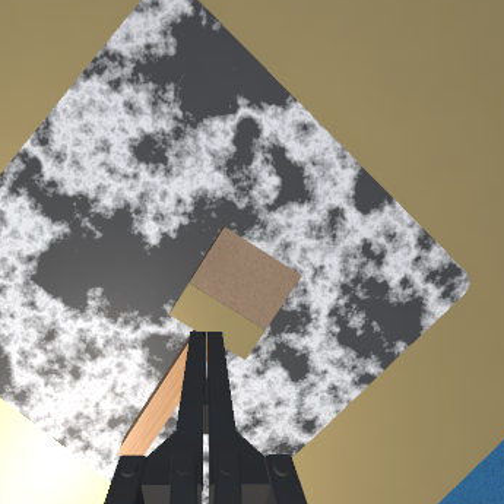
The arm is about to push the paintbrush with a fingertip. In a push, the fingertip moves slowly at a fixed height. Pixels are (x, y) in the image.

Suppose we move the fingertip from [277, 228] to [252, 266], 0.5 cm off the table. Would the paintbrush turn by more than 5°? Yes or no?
No
